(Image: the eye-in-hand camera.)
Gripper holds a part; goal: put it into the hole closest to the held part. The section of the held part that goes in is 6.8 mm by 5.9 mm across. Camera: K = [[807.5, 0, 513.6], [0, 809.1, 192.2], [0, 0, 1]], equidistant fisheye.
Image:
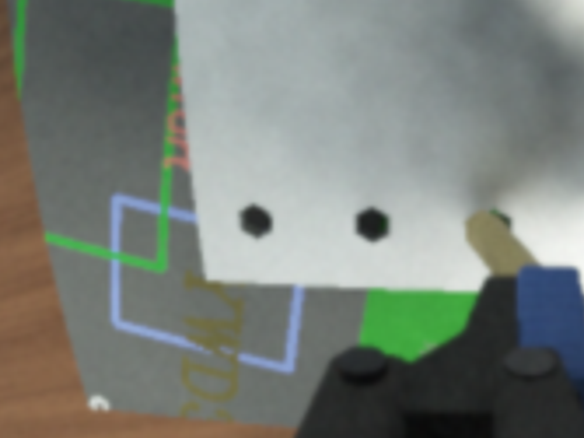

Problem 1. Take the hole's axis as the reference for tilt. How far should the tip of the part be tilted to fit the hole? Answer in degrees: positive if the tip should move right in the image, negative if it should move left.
+21°

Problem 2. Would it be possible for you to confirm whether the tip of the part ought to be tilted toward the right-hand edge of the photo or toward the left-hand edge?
It ought to be tilted toward the right-hand edge.

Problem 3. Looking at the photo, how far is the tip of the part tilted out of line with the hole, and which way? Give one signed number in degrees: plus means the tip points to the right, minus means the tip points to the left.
-21°

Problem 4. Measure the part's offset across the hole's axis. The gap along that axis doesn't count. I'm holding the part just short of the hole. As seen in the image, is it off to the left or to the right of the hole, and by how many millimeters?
To the left, 2 mm

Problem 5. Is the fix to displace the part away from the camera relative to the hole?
Yes

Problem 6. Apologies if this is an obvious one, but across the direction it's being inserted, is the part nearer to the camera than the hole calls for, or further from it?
nearer

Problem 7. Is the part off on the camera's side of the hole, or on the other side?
the camera's side
